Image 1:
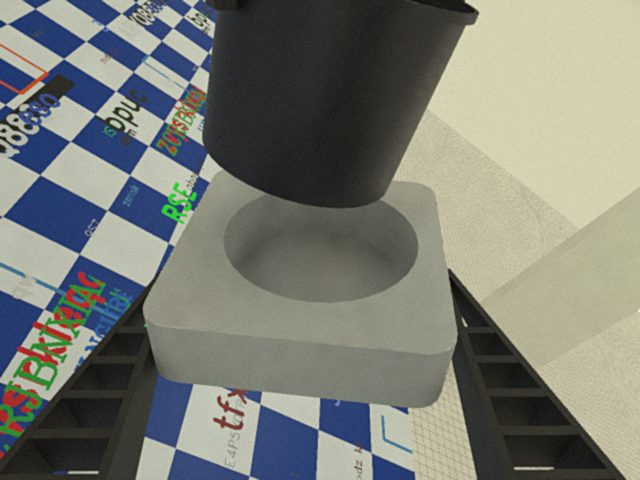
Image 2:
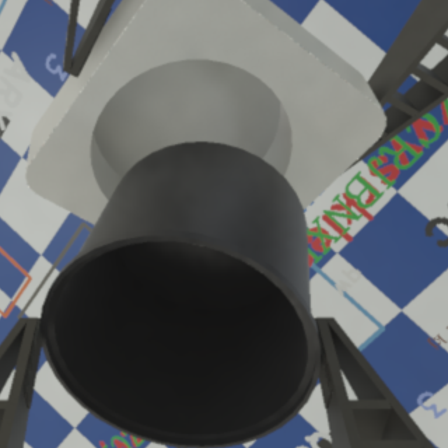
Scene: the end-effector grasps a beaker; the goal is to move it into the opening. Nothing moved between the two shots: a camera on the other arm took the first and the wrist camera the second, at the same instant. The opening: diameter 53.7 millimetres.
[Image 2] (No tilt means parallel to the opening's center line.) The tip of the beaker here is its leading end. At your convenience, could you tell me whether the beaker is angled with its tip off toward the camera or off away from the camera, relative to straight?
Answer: Away

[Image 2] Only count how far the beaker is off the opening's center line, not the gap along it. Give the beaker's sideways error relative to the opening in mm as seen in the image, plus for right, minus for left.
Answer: +0.6 mm

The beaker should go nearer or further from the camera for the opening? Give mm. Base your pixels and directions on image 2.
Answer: Nearer, 10.0 mm.

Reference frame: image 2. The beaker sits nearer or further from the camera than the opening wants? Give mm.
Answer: Further, 10.0 mm.

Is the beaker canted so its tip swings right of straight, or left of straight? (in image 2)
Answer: Right

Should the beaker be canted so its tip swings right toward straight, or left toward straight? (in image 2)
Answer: Left
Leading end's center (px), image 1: [298, 154]
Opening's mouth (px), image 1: [321, 235]
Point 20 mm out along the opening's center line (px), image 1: [324, 171]
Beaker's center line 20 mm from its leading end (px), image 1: [319, 81]
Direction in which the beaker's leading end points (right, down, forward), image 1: [-0.28, 0.79, 0.54]
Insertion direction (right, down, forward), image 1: [-0.04, 0.80, 0.60]
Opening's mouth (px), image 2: [191, 155]
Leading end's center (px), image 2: [206, 232]
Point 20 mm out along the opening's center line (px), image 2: [198, 199]
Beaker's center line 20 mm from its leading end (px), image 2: [194, 279]
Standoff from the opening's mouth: 20.9 mm
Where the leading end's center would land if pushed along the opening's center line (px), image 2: [198, 185]
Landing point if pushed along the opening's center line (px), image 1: [297, 219]
